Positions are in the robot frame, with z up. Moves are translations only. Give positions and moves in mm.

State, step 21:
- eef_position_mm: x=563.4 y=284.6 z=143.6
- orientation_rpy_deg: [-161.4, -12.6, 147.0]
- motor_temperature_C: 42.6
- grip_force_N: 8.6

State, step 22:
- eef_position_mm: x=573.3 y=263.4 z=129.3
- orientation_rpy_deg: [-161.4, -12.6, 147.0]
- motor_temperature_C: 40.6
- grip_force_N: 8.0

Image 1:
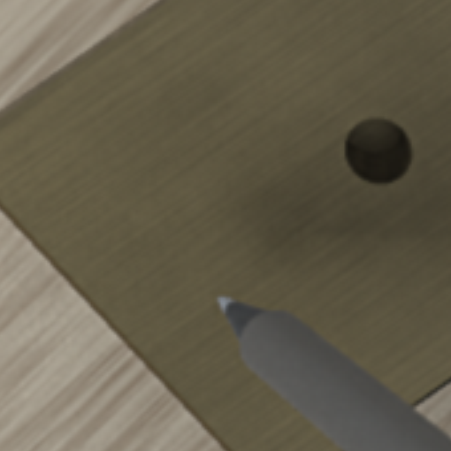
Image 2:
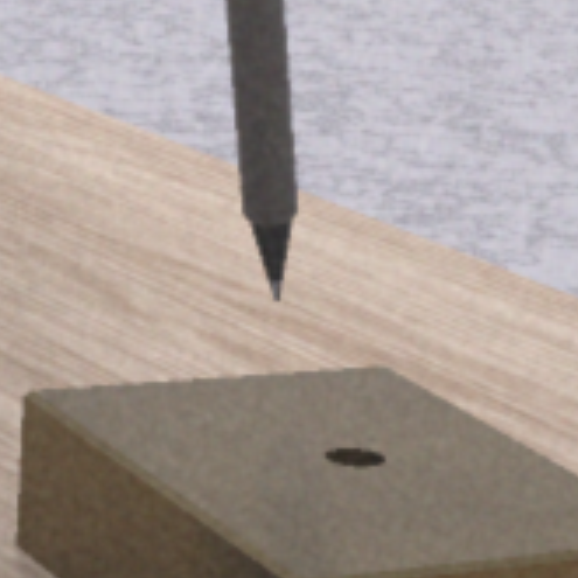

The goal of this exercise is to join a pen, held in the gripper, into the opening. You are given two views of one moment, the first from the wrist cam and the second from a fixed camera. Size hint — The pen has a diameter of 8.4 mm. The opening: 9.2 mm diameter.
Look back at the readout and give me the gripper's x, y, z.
x=573.3 y=263.4 z=129.3
